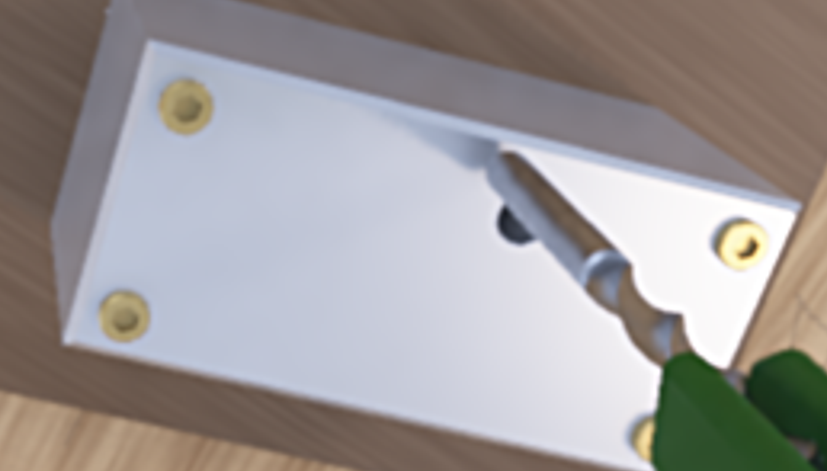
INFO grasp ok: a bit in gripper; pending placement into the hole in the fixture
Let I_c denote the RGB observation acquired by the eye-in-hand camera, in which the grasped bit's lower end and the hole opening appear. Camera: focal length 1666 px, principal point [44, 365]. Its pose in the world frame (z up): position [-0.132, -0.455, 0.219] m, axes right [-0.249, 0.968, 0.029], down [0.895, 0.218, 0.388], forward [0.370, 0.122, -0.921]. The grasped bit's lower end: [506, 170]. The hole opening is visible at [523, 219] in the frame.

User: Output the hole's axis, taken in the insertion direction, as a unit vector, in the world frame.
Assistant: [0.00, 0.00, -1.00]
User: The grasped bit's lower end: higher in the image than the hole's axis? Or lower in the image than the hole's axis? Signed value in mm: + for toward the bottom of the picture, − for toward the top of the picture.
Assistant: -6.5
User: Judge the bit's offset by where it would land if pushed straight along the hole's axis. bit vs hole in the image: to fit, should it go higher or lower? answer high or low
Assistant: low
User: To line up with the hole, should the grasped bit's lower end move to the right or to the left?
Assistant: Right
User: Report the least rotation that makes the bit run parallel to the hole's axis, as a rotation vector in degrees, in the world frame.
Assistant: [-1, 0, 0]
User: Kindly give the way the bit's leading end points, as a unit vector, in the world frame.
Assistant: [-0.01, 0.01, -1.00]
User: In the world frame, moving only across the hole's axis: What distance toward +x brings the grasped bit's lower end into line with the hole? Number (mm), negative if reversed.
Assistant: +5.4
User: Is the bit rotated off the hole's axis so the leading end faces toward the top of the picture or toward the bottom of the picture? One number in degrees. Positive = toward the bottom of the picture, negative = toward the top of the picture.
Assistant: 0
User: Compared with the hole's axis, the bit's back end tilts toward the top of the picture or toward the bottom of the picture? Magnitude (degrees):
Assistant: 0°
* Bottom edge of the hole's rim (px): [520, 245]
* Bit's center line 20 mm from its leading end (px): [564, 231]
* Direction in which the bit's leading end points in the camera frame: [-0.02, -0.39, 0.92]
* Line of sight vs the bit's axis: 23°
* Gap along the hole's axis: 3.3 mm
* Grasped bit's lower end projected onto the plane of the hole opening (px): [497, 162]
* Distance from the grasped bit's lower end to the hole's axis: 7.4 mm
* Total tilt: 1°
